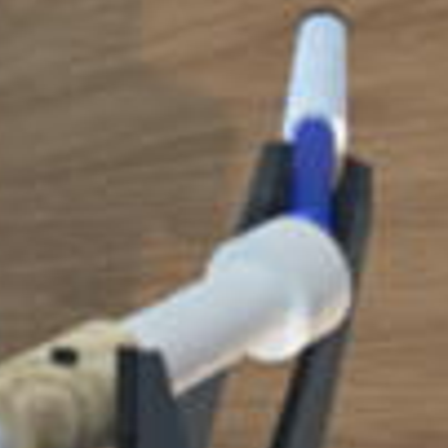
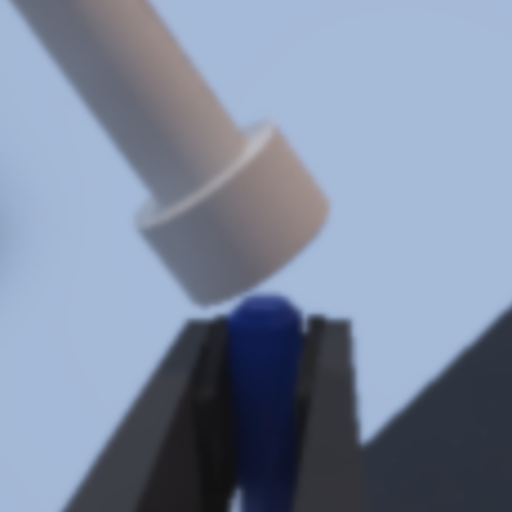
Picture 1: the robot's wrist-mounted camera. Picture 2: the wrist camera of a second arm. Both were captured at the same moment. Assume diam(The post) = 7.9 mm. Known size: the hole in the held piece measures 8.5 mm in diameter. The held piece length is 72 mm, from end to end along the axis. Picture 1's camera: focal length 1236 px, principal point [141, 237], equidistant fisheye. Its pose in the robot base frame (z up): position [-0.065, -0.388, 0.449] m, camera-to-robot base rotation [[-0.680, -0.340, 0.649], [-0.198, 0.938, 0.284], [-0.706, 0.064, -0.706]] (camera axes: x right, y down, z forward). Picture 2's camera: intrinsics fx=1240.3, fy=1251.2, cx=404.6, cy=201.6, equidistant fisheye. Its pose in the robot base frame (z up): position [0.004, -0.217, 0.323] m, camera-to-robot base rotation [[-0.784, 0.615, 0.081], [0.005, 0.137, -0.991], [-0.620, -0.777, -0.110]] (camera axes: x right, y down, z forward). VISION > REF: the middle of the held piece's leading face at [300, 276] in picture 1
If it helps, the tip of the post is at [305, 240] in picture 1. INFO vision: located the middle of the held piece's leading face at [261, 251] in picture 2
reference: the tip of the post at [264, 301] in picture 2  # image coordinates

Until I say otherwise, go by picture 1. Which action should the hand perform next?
Tilt the held piece's tail end 33° to the right, pivoting on its leading end. Shift the held piece 2.8 mm nearer to the camera. Then slide it straight on.
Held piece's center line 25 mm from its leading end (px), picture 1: [183, 339]
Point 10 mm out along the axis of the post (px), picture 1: [302, 268]
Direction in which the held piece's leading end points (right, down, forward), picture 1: [0.67, -0.30, 0.68]
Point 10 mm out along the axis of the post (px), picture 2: [261, 208]
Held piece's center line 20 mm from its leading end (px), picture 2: [144, 91]
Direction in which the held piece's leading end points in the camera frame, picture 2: [0.53, 0.78, 0.33]
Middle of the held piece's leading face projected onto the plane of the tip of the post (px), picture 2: [263, 311]
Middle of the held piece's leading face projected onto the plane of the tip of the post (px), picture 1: [302, 258]
